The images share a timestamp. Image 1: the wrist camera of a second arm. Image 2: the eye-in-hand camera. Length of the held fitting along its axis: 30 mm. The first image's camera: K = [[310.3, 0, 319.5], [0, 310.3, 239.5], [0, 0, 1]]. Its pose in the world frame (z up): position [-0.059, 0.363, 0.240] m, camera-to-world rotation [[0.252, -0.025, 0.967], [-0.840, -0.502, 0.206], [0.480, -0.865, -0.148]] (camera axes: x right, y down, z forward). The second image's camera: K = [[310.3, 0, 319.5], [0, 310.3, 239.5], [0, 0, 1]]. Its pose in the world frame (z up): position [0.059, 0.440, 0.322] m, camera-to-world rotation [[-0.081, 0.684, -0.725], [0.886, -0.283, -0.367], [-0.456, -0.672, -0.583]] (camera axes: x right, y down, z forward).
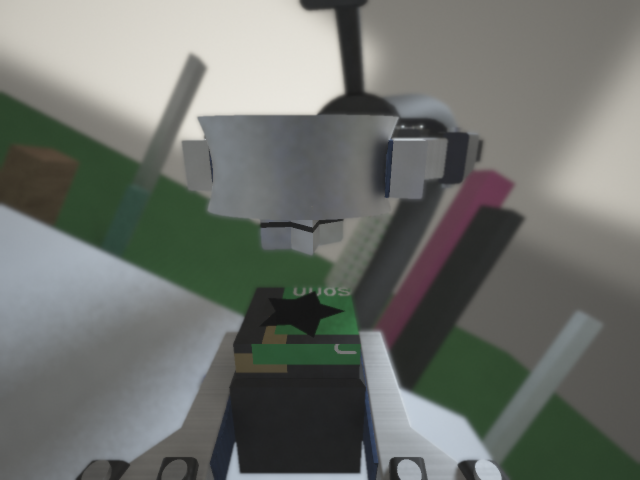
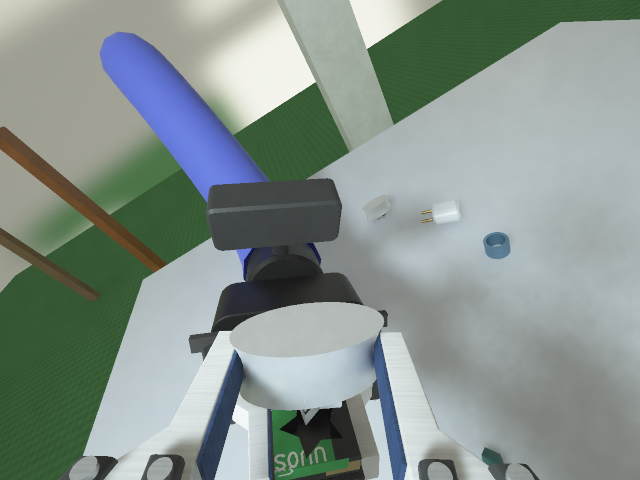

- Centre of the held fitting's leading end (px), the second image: (311, 395)
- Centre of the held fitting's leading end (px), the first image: (300, 241)
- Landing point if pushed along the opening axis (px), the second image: (312, 430)
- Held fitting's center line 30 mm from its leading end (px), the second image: (309, 327)

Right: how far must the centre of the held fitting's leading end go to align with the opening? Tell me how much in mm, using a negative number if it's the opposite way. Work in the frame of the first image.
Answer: -0.4
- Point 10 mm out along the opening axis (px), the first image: (299, 278)
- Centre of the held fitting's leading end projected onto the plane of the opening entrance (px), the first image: (301, 306)
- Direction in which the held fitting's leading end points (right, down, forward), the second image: [0.01, 0.89, 0.45]
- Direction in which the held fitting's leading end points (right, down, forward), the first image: [0.00, 0.95, 0.32]

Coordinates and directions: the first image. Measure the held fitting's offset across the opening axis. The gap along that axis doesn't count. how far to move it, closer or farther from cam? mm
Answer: closer, 2.4 mm

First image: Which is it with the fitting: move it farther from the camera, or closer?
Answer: Move it closer to the camera, 2.4 mm.
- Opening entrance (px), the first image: (300, 311)
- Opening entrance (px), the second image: (312, 423)
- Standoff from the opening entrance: 19.3 mm

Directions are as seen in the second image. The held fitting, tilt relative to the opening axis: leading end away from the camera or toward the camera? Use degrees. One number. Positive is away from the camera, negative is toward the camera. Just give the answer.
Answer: 0.0

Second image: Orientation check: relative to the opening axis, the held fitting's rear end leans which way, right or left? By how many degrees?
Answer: Left, 0.1 degrees

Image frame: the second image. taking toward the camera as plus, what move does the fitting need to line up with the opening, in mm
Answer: -2.5 mm
